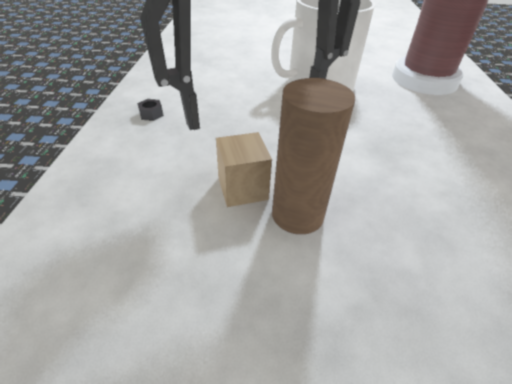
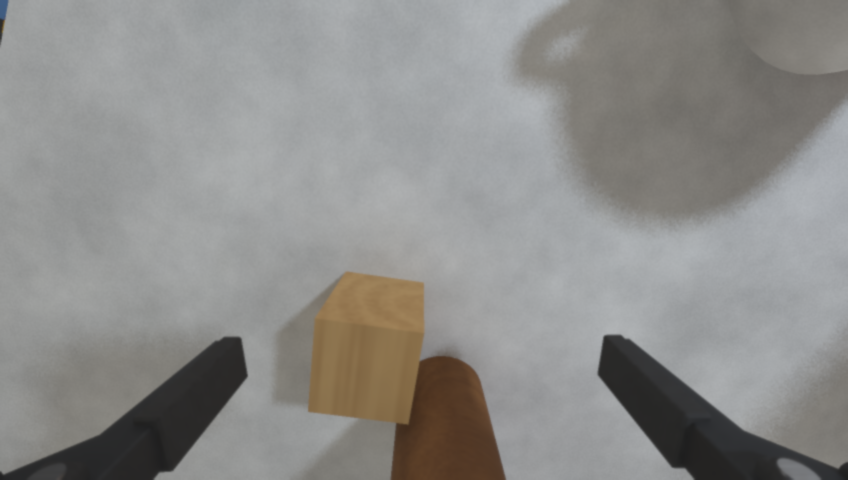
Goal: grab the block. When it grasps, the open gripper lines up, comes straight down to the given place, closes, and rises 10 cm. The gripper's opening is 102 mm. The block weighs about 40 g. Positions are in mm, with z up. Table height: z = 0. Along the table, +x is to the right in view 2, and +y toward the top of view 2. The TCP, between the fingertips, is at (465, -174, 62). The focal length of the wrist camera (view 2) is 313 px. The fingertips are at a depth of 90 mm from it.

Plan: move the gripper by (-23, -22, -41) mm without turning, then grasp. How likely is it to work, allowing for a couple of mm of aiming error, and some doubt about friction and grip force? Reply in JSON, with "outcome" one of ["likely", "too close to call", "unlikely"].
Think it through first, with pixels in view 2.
Open fingertips: (250, 342) and (486, 341)
Their height above the table: 21 mm
Way in: clear.
The fingers overlap it by 24 mm from their tips.
Width at the pads: 39 mm
Once gripped, the pads press on it about 5° from head-on.
Weight: about 40 g
Center of mass: (373, 338), 2 mm horizontally from the middle of where it's gripped
The pads can hold that.
Answer: {"outcome": "likely"}

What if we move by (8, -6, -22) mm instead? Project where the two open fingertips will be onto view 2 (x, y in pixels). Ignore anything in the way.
(302, 333) and (585, 331)

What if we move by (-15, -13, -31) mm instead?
(254, 335) and (512, 334)

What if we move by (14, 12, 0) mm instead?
(290, 320) and (655, 318)

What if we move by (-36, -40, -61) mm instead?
(250, 351) and (451, 350)

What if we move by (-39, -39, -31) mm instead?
(206, 392) and (452, 391)

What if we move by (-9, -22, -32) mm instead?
(273, 357) and (525, 355)
